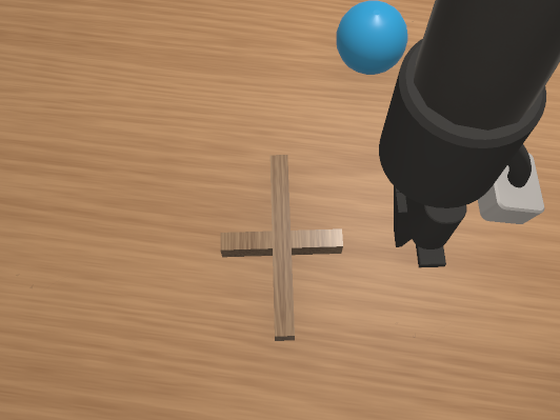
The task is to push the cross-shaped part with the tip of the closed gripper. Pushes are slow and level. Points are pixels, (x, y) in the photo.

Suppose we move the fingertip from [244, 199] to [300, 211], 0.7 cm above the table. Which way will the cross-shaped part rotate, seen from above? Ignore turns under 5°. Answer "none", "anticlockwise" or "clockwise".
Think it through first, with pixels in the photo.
In the photo, it goes mostly right.
The center of mass is at [281, 243].
The push's line passes above the center of mass.
Pushing right, above the center of mass, turns it clockwise.
Answer: clockwise
